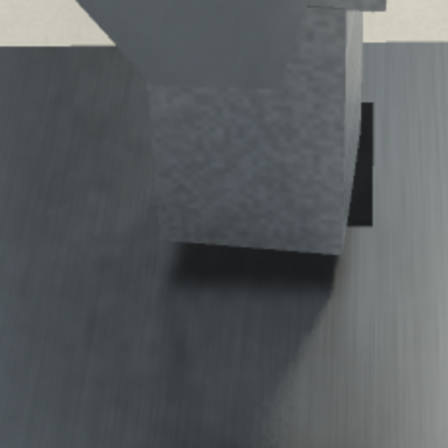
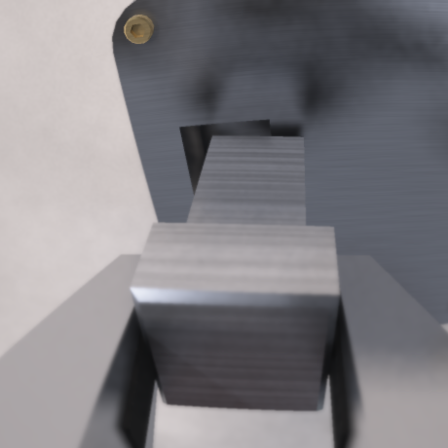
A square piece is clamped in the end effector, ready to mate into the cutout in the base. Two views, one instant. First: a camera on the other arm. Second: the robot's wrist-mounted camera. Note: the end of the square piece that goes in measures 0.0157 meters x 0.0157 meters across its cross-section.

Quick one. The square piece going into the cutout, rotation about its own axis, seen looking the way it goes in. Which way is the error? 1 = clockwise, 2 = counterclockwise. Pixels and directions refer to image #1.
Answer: 1

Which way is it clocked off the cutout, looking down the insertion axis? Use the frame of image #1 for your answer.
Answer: Clockwise

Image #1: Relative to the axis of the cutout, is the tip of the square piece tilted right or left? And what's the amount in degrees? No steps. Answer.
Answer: Left, 2°

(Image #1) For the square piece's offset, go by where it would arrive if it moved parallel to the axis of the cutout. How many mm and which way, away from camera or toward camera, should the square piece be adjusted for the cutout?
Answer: 5.1 mm away from the camera.

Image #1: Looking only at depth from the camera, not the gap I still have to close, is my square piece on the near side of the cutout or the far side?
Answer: It's on the near side.

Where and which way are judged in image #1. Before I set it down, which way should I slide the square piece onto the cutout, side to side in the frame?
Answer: Right

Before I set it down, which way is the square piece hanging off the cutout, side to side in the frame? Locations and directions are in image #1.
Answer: Left
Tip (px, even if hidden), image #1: (263, 188)
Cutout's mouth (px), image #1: (285, 162)
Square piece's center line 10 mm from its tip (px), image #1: (261, 104)
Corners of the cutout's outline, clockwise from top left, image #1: (205, 104), (373, 102), (372, 226), (191, 228)
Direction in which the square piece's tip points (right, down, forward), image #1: [-0.02, 0.78, 0.62]
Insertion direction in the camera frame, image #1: [0.02, 0.77, 0.64]
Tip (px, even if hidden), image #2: (258, 173)
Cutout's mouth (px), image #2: (229, 161)
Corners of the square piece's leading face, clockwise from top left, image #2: (216, 137), (299, 138), (297, 206), (221, 204)
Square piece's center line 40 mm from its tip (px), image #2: (238, 346)
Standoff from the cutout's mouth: 2.1 mm
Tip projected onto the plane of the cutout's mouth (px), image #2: (259, 166)
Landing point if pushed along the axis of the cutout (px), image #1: (265, 204)
